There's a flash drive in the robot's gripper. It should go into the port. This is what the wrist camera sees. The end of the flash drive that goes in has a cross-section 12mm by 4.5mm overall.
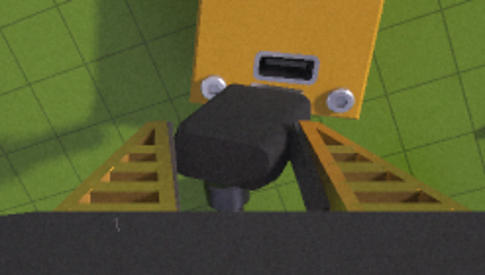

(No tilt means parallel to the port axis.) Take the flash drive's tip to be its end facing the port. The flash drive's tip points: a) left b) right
b

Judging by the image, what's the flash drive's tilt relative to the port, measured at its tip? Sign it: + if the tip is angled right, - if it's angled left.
12°

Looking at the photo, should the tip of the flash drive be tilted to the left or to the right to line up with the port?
To the left.

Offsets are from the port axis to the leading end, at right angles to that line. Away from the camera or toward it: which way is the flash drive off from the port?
away

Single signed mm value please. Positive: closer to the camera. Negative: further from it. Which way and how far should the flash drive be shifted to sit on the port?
2

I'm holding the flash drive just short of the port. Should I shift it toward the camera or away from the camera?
I should shift it toward the camera.

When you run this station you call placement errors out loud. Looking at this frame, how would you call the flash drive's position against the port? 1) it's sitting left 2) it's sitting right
1

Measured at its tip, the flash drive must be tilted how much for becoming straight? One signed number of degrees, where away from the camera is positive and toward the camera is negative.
-14°

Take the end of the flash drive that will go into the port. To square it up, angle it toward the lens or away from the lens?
Toward the lens
